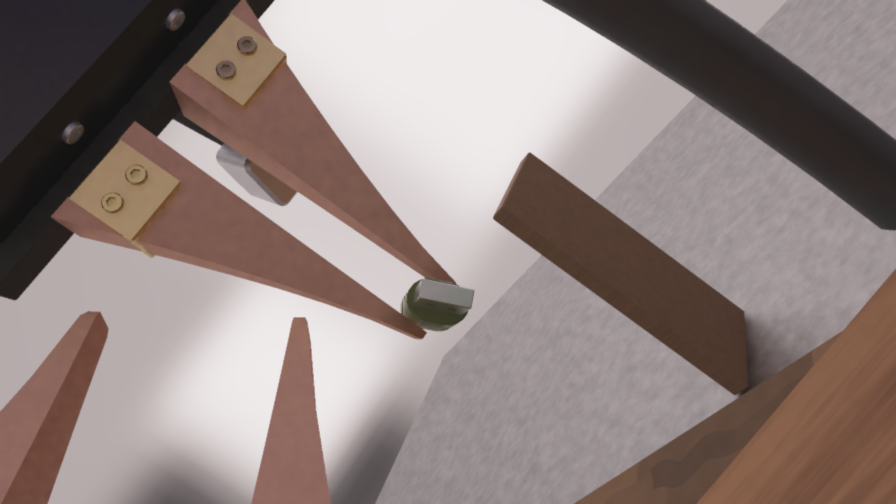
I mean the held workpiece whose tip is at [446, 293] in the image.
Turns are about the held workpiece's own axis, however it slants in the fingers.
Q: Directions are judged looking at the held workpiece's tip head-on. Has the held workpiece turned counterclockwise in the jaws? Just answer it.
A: Yes

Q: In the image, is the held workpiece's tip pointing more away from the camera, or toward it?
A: Toward

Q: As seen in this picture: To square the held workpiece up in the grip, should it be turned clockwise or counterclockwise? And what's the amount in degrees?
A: 23° clockwise

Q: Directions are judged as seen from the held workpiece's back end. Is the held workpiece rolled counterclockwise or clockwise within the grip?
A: Clockwise
